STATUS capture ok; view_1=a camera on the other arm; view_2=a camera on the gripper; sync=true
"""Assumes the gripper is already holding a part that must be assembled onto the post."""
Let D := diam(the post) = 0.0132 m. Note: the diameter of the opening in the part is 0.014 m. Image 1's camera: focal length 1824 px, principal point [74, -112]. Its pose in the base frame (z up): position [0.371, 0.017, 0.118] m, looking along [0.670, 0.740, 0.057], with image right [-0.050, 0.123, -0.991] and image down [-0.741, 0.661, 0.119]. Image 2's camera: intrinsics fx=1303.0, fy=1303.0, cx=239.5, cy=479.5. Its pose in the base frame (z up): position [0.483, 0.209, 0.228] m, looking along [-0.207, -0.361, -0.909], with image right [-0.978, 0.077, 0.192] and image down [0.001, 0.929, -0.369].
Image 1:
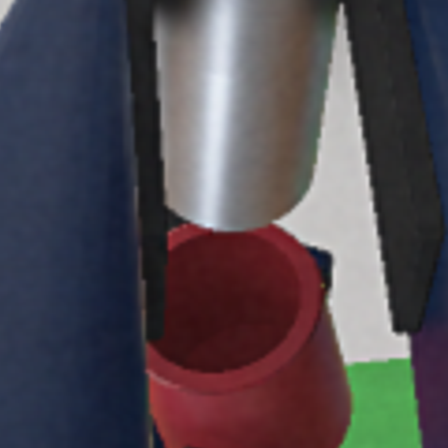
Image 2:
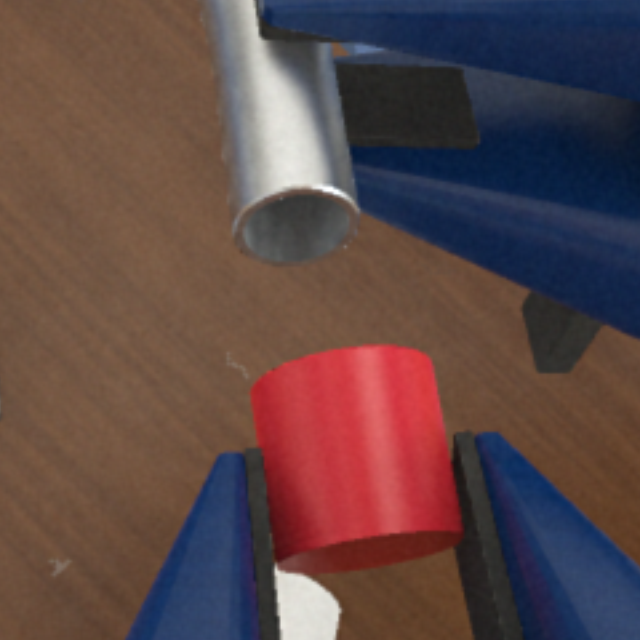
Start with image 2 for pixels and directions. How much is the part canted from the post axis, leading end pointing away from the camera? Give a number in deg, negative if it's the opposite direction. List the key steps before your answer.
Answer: If it were straight, the part would be seen about 59° from end-on
It's seen about 73° from end-on
Its back end leans 73 - 59 = 14° farther from the camera, so its leading end points closer to the camera
Answer: -14
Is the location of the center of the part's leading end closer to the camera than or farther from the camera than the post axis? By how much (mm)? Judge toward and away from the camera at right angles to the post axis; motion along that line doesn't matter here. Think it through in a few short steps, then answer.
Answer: Image 2: leading end at [340, 377], post at [296, 229]
Image 1: leading end at [218, 299], post at [229, 159]
Let g be the gap along the axis, d the offset away from image 2's camera, and s the offset to the right in image 2
s ≈ 2.0 mm
In image 2 it looks 14.5 mm out along the axis: 0.79 g + 0.61 d - 0.01 s = 14.5
In image 1 it looks 0.1 mm across the axis (right is positive): 0.99 d - 0.14 s = 0.1
Solving: g = 18.1 mm, d = 0.4 mm
Answer: Farther, 0.4 mm
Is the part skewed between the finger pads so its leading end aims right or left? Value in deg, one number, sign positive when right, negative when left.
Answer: -4
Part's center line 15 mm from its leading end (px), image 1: [250, 392]
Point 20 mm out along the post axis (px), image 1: [218, 289]
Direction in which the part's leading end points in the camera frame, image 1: [-0.24, -0.71, -0.66]
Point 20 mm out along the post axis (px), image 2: [321, 396]
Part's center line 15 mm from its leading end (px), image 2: [366, 528]
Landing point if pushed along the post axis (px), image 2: [316, 228]
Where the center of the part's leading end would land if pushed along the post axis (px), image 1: [229, 181]
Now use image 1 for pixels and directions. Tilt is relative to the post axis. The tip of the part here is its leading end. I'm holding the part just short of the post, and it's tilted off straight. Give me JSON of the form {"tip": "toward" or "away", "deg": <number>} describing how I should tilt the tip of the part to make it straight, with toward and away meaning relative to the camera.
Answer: {"tip": "toward", "deg": 3}
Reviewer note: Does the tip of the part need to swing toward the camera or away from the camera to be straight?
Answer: The tip needs to swing 3° toward the camera.
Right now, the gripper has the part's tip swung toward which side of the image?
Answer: Left
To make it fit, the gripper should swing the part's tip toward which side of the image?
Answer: Right
